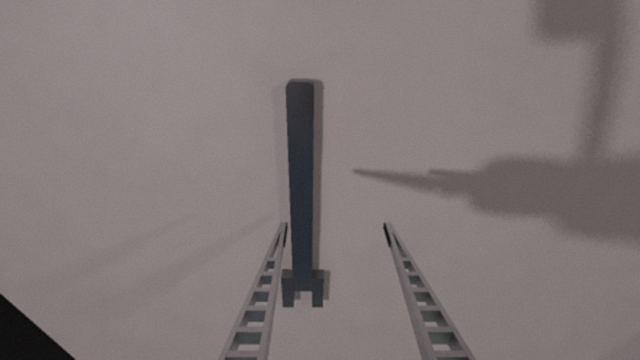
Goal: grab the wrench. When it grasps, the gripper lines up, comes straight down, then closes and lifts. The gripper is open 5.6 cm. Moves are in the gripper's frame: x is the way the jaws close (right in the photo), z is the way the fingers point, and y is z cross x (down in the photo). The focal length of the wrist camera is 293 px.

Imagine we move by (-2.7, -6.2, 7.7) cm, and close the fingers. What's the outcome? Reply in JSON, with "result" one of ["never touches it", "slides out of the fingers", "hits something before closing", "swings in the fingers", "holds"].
{"result": "swings in the fingers"}

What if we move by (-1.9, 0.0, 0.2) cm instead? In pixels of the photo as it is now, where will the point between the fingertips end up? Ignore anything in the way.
(303, 222)

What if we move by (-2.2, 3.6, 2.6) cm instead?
(301, 241)

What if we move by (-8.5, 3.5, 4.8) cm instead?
(223, 221)

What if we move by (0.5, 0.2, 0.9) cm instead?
(343, 219)
